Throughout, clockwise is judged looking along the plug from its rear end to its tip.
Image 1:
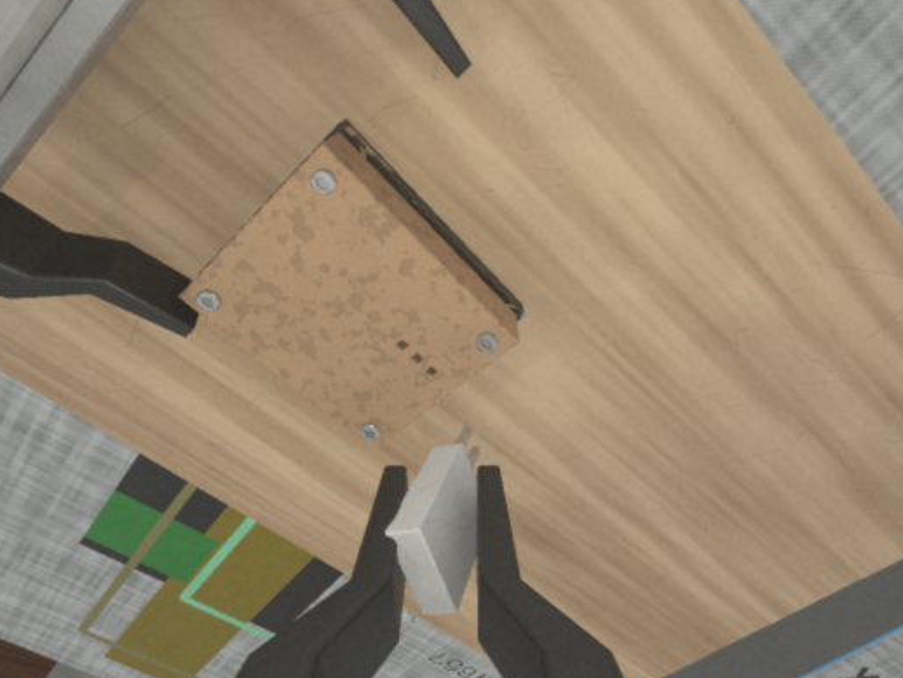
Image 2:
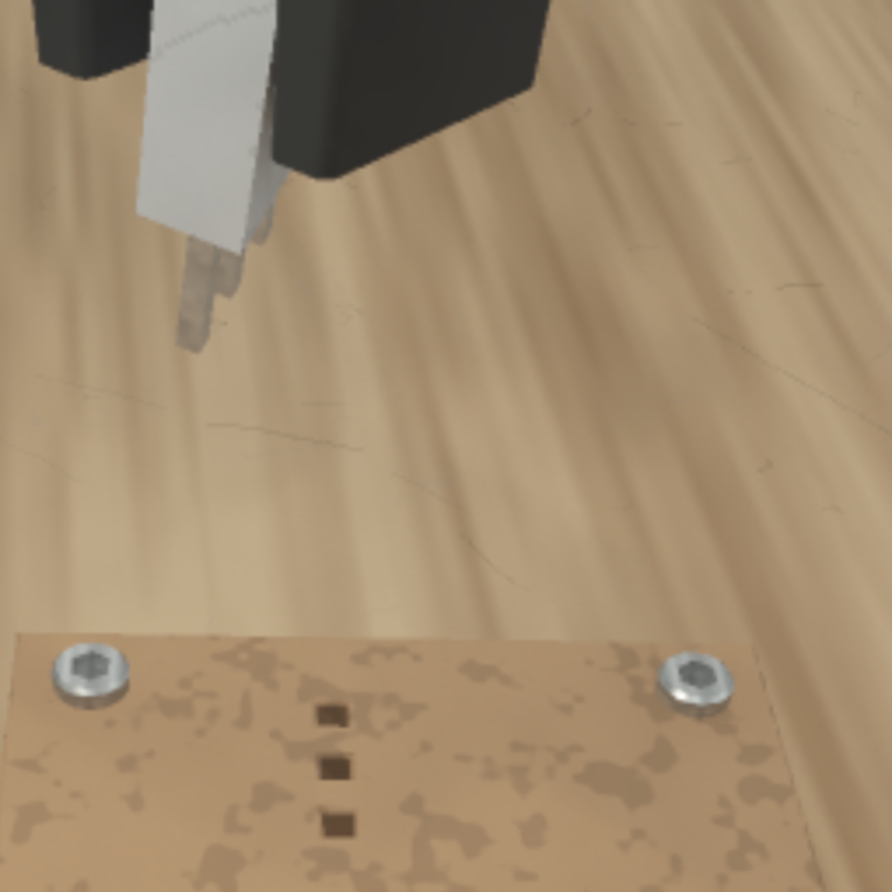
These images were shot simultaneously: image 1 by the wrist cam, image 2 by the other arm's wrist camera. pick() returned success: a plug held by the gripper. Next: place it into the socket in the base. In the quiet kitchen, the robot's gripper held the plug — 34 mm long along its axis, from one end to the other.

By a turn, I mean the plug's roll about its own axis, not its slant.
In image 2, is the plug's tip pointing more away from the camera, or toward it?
Away
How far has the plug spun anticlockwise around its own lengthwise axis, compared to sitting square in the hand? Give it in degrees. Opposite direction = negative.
+20
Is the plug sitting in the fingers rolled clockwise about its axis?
No
